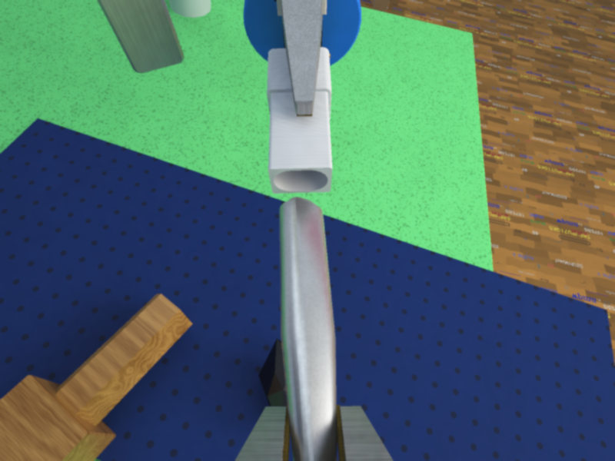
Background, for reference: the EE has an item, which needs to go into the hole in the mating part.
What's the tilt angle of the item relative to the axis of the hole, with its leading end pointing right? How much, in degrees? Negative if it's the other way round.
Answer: -2
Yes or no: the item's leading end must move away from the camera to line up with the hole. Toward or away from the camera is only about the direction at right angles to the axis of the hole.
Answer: No
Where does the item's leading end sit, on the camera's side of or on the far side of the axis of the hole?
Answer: Far side
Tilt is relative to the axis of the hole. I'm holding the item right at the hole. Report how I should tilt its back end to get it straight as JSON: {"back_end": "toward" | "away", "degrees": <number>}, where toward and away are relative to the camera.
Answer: {"back_end": "away", "degrees": 11}
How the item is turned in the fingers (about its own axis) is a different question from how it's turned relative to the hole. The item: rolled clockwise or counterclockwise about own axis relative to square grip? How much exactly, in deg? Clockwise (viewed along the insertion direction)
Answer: Clockwise, 28°
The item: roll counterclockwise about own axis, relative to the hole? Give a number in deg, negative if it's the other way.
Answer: -28
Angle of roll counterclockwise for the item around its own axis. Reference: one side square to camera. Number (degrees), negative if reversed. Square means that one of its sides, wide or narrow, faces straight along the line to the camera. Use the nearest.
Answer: -28
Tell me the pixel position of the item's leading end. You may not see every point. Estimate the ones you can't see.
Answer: (300, 203)
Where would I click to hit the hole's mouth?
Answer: (300, 181)
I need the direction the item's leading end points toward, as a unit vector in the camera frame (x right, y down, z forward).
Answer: [-0.05, -0.81, 0.59]
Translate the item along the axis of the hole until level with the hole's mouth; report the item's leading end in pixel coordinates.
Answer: (300, 191)
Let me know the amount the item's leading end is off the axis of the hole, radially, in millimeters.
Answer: 7 mm
